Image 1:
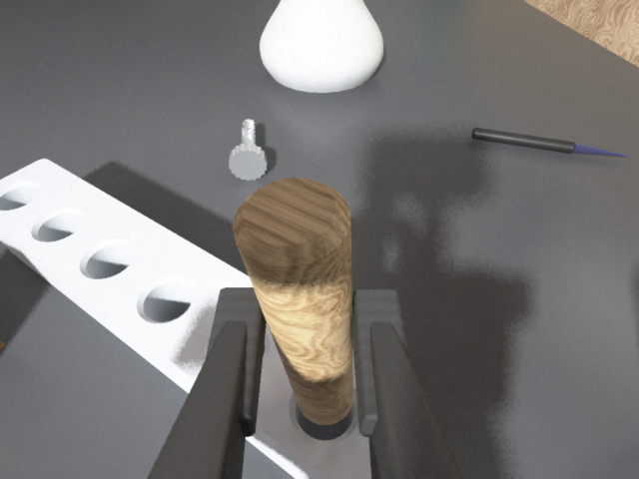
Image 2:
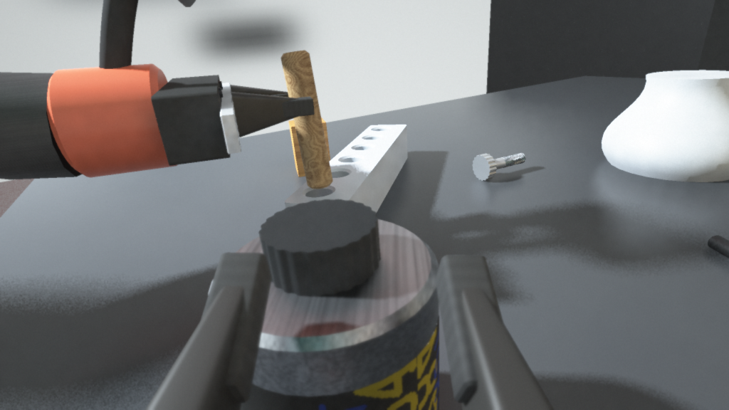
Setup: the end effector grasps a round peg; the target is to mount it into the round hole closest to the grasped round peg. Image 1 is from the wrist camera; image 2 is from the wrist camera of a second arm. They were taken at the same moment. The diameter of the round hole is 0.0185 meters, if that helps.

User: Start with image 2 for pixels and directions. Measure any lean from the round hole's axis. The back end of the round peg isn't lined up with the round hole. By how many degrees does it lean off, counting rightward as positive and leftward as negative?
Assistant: -3.5°
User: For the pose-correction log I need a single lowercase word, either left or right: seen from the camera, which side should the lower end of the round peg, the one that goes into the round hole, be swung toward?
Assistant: left
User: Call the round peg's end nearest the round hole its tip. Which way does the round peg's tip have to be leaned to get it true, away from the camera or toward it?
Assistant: Away
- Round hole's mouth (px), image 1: (324, 406)
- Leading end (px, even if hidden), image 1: (325, 397)
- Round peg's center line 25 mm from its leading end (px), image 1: (319, 366)
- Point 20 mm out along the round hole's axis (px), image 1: (325, 380)
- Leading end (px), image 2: (320, 185)
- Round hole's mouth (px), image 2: (319, 190)
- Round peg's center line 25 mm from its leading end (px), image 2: (313, 148)
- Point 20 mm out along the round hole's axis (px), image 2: (315, 162)
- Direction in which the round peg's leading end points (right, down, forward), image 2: [0.15, 0.93, 0.35]
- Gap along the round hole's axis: 3.5 mm
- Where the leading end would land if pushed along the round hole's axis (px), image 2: (321, 190)
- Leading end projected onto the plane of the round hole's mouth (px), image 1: (325, 401)
